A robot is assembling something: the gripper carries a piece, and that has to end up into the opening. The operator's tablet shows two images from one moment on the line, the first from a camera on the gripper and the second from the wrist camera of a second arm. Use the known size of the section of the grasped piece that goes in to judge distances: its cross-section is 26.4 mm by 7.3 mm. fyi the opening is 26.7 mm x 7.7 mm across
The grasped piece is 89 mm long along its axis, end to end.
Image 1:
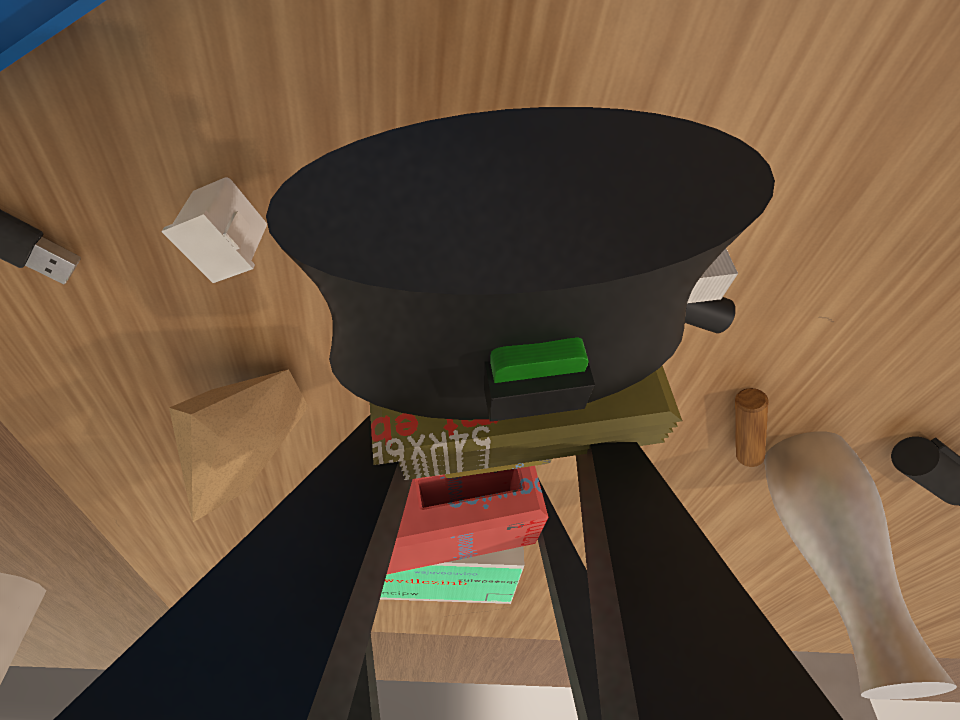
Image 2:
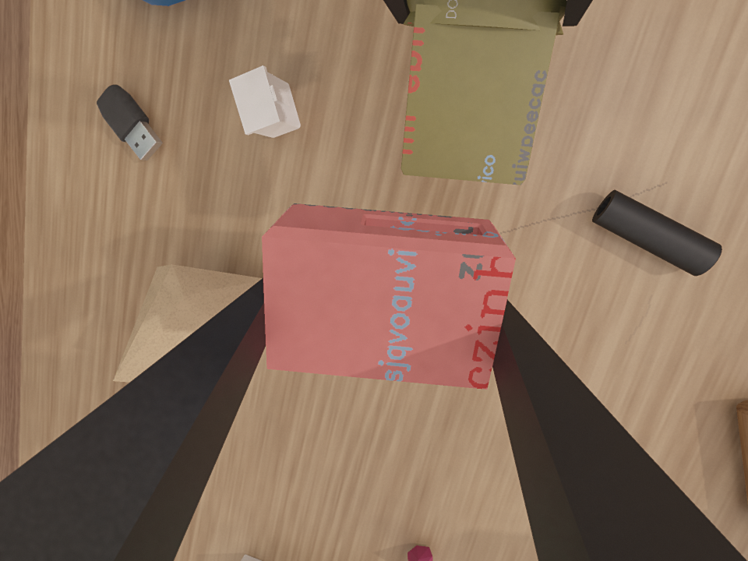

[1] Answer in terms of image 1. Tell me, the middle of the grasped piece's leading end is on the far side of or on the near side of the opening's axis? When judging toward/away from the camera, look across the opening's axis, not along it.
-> Far side
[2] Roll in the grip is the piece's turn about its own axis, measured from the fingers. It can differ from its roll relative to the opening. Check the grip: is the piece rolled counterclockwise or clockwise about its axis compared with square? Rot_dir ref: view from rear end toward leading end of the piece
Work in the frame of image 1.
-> Counterclockwise
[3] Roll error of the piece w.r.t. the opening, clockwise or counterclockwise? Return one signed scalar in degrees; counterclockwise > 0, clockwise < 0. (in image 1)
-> -3
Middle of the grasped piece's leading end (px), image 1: [496, 457]
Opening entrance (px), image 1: [469, 483]
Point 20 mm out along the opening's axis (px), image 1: [470, 457]
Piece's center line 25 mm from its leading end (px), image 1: [500, 417]
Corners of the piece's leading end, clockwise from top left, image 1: [444, 451], [542, 438], [547, 463], [448, 478]
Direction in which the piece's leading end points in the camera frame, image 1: [-0.02, 0.49, 0.87]
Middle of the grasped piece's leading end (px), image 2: [460, 177]
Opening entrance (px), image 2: [423, 224]
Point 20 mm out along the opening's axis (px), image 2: [434, 132]
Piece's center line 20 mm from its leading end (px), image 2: [475, 77]
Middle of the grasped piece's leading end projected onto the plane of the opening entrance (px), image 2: [453, 224]
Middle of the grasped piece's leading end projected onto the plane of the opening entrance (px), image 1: [494, 471]
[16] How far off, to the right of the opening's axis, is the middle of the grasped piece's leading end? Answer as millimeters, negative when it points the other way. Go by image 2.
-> 7
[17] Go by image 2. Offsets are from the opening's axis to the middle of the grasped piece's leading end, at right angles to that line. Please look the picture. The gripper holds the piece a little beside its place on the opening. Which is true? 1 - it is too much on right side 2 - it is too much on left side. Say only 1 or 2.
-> 1
